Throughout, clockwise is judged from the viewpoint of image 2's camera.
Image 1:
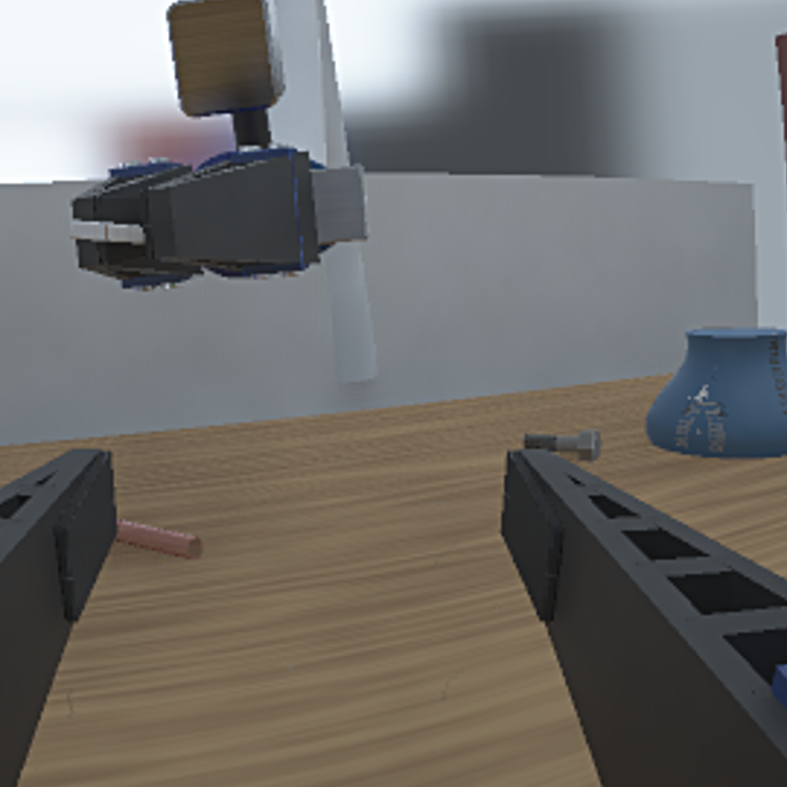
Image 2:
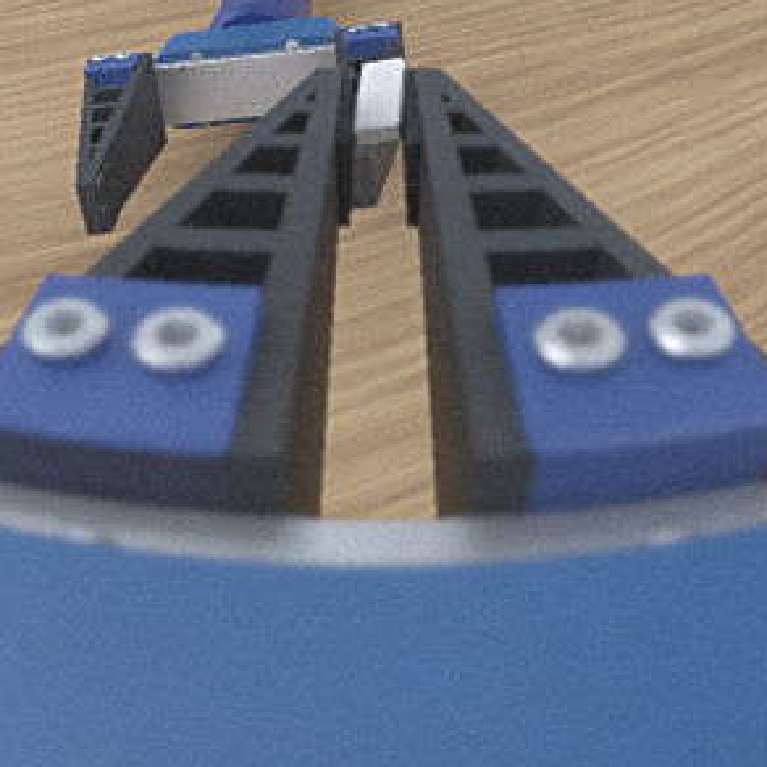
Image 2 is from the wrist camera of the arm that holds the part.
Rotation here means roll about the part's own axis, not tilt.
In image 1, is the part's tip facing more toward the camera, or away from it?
Toward
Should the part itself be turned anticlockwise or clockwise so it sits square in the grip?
Clockwise
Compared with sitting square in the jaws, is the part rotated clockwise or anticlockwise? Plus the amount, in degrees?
Anticlockwise, 11 degrees
